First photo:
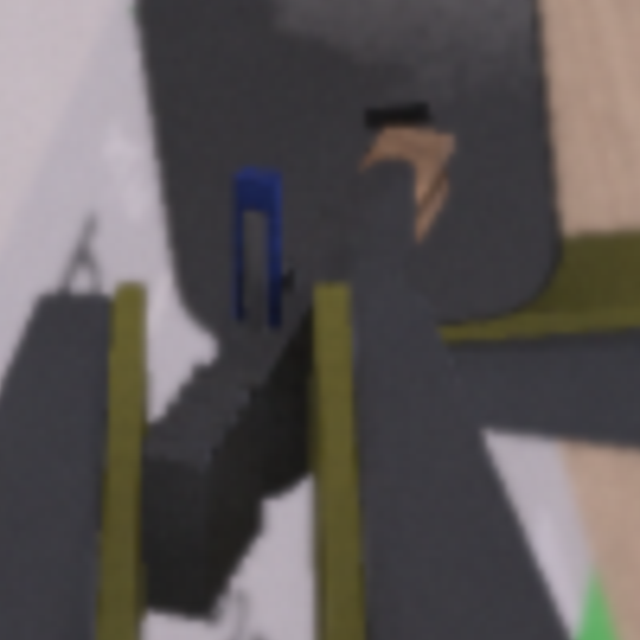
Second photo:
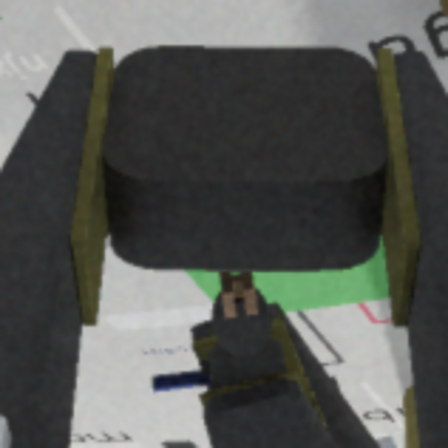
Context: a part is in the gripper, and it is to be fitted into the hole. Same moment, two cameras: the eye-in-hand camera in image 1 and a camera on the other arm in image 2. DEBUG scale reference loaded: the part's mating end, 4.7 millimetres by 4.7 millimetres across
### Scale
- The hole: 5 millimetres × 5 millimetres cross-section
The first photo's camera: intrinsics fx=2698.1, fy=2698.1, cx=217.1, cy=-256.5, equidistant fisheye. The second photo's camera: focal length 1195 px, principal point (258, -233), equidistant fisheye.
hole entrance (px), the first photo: (400, 136)
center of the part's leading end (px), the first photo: (419, 158)
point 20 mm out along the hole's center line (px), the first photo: (417, 236)
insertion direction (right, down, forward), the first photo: [0.00, -0.21, 0.98]
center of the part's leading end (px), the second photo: (236, 277)
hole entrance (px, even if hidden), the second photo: (251, 217)
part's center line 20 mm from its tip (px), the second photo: (243, 334)
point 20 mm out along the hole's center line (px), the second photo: (250, 319)
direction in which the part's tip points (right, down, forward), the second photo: [-0.04, -0.78, -0.63]
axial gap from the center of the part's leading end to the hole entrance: 10 mm
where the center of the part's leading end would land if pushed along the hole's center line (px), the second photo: (236, 222)
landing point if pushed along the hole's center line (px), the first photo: (409, 109)
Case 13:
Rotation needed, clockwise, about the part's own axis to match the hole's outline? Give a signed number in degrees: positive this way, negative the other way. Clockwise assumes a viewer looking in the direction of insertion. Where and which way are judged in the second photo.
-7.5
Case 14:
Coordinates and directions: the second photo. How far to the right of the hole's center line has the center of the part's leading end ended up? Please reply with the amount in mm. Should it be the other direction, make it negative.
-2
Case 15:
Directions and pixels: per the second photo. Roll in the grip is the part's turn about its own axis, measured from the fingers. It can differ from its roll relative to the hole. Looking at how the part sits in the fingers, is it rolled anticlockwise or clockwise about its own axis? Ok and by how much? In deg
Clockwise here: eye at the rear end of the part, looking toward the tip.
1.0 degrees anticlockwise
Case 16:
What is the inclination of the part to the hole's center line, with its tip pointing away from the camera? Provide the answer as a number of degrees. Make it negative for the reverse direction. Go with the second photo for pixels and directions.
-20.1
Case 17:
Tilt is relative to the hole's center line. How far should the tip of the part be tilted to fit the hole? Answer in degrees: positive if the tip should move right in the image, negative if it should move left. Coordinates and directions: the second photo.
+2.9°
